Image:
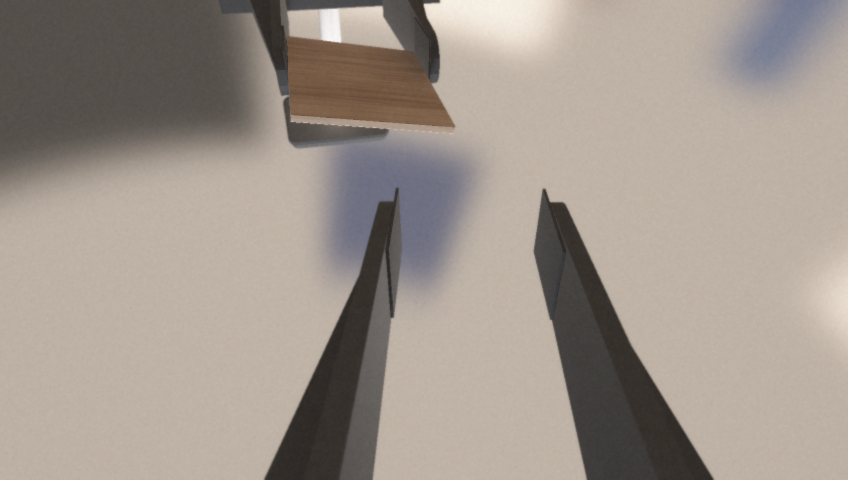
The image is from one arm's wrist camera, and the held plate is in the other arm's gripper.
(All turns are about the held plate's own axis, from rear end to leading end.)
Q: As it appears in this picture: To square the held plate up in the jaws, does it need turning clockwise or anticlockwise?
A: Anticlockwise
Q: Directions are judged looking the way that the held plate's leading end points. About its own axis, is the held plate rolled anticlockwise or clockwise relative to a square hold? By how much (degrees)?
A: 11° anticlockwise
